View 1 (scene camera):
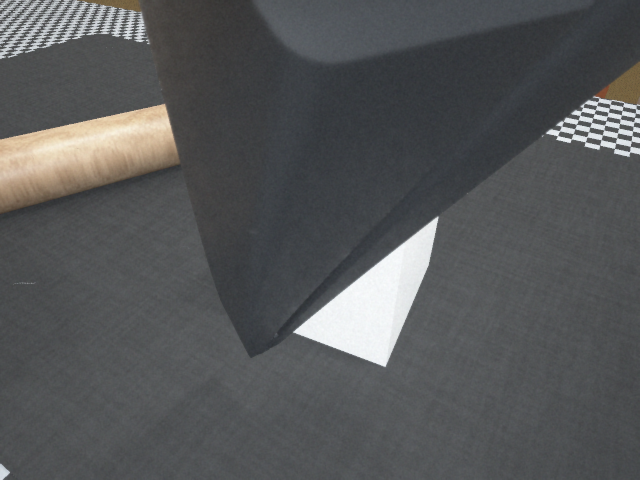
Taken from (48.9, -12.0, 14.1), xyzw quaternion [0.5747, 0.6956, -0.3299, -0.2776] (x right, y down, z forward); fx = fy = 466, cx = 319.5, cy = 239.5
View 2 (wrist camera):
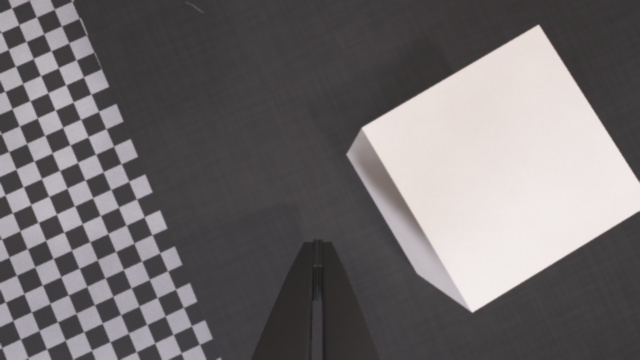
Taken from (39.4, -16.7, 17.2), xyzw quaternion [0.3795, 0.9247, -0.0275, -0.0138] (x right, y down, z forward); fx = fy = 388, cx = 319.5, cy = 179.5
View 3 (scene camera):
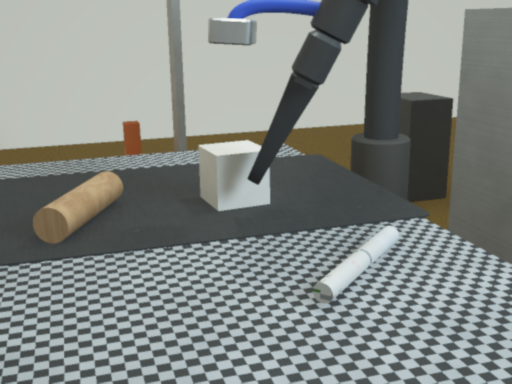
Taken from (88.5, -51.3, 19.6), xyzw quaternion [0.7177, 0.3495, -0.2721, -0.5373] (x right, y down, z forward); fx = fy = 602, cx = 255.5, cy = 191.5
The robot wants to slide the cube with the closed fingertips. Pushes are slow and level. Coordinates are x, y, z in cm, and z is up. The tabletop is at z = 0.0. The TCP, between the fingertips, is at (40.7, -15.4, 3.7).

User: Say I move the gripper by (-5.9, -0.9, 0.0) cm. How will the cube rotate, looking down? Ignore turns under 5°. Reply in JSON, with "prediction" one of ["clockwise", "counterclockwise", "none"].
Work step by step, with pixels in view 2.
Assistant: The push goes from (317, 256) to (419, 117).
In view 2, it goes mostly up.
The center of mass is at (466, 173). Projected to the push's height, it's at (473, 172).
The push's line passes left of the center of mass.
Pushing up, left of the center of mass, turns it clockwise.
Answer: {"prediction": "clockwise"}
